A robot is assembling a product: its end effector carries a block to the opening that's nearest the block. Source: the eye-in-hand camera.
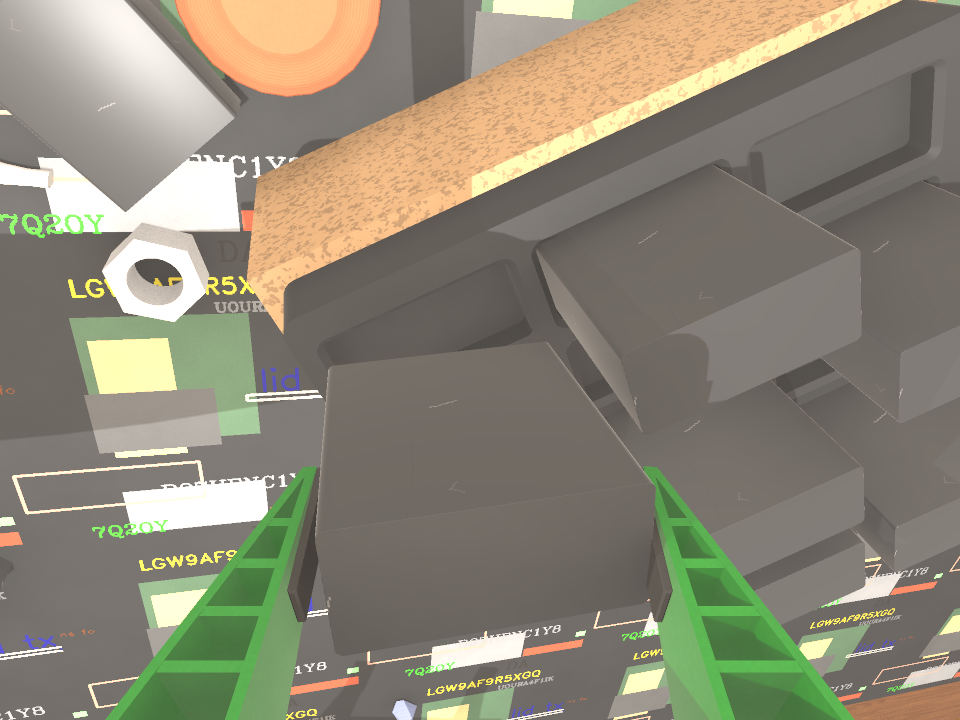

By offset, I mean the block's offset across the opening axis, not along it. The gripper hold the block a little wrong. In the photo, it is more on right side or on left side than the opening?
Left side

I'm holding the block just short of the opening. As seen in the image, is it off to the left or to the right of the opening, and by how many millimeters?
To the left, 2.0 mm

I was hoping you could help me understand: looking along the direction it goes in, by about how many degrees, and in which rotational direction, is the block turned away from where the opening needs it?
19.9° clockwise

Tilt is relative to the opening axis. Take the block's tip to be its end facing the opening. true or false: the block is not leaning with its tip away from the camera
false

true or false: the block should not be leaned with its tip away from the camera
true
